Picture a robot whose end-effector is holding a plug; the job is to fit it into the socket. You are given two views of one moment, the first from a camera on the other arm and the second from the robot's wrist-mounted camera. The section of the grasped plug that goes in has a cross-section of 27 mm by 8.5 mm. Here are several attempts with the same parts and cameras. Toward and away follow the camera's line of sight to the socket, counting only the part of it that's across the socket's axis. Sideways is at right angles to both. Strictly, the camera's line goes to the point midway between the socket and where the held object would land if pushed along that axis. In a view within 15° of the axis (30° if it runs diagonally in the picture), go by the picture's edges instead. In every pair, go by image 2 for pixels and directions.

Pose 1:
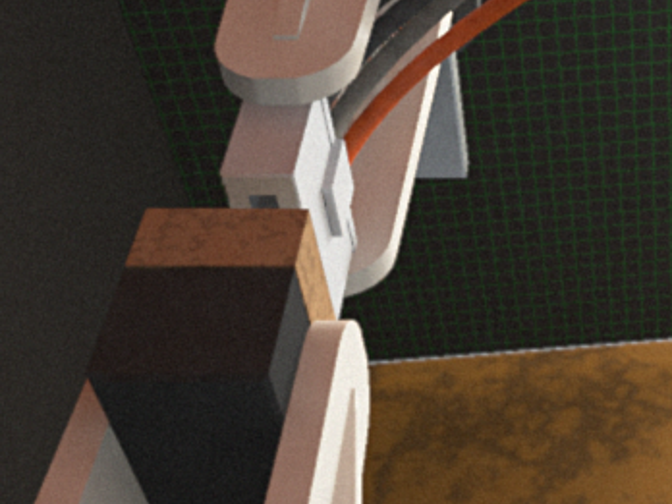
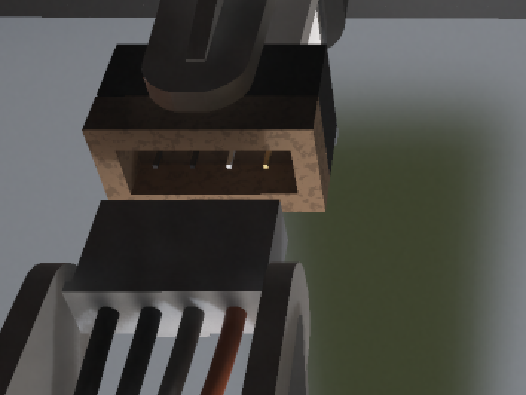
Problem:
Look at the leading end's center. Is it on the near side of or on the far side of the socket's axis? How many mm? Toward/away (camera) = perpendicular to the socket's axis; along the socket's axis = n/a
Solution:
0.0 mm
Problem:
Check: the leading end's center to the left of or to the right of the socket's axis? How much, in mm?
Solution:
0.0 mm
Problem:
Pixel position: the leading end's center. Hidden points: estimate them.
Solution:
(196, 219)
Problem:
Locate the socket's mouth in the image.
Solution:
(208, 172)
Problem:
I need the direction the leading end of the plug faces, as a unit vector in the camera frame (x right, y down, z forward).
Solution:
[-0.01, -0.76, 0.65]

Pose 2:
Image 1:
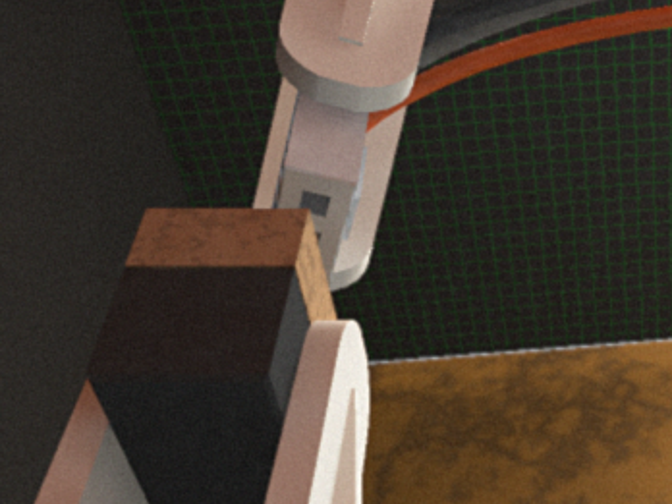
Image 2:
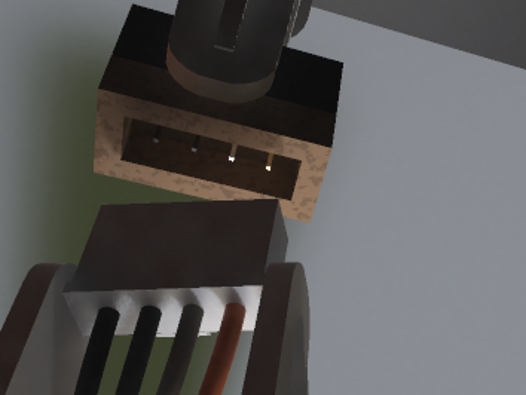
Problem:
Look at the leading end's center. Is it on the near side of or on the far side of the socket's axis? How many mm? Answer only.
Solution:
2.3 mm to the far side
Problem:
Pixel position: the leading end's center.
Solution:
(197, 221)
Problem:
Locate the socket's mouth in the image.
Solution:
(211, 160)
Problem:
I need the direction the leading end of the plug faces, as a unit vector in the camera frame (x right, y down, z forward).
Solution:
[-0.01, -0.74, 0.68]

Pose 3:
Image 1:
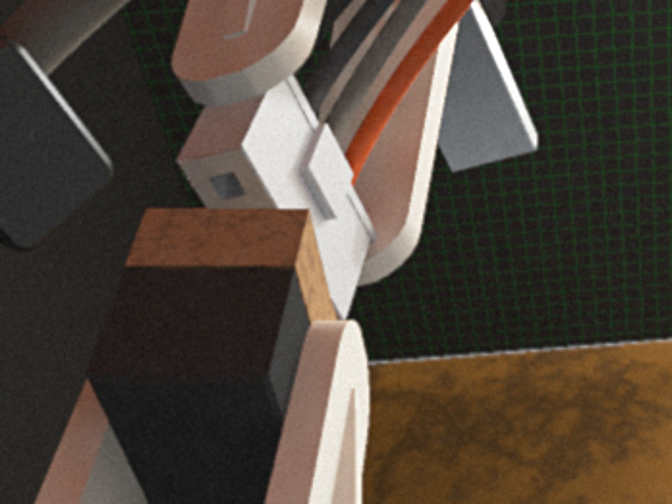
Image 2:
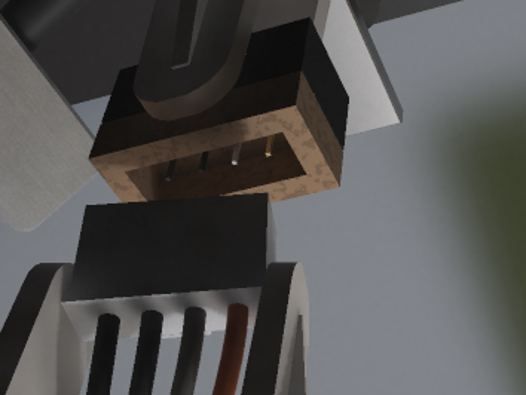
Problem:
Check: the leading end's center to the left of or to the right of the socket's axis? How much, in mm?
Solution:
3.1 mm left
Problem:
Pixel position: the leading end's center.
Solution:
(184, 217)
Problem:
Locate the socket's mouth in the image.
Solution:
(216, 173)
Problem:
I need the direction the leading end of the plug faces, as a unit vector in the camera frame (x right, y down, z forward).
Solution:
[-0.11, -0.79, 0.61]

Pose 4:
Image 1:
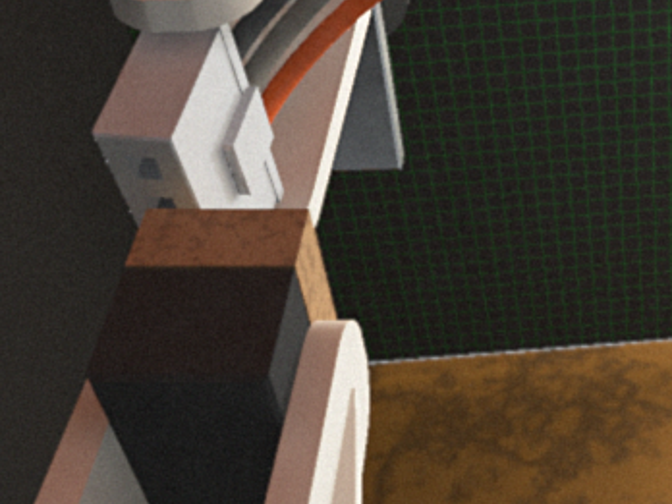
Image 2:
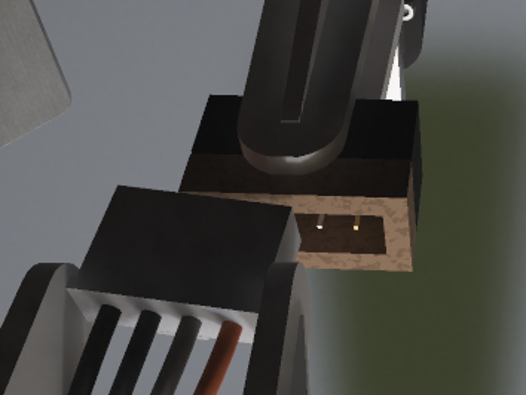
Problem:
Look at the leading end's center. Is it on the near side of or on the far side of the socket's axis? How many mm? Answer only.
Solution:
4.4 mm to the near side
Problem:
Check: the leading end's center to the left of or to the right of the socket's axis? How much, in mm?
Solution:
13.9 mm left
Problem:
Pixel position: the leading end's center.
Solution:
(211, 212)
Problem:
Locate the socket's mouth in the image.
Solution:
(299, 233)
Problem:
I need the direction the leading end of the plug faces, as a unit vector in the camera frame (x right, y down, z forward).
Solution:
[0.16, -0.85, 0.51]
